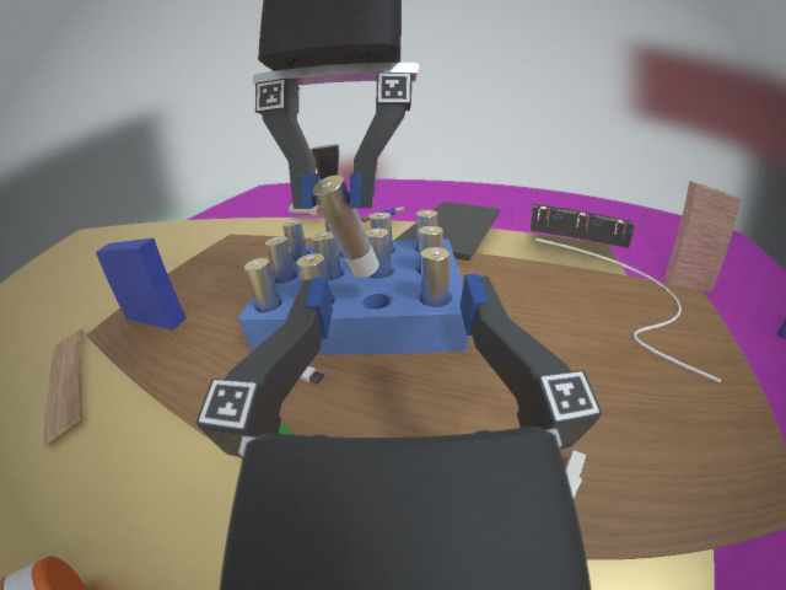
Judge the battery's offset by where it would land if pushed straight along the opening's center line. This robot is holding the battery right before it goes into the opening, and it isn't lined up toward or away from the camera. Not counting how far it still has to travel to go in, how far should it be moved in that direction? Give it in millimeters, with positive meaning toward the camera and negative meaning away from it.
+3 mm
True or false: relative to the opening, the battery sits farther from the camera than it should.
True
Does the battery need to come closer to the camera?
Yes.
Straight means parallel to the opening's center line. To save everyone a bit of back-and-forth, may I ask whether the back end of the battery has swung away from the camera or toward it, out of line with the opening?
Toward
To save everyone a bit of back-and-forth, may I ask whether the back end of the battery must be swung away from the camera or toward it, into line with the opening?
Away
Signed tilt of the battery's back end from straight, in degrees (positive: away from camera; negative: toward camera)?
-17°
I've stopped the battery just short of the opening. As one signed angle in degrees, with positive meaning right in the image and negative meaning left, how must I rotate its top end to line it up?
13°
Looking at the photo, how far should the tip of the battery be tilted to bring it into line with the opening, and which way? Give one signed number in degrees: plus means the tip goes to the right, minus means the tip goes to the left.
-13°
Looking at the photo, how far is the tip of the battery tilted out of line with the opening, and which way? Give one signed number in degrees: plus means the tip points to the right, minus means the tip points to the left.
13°
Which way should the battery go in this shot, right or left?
It should go right.
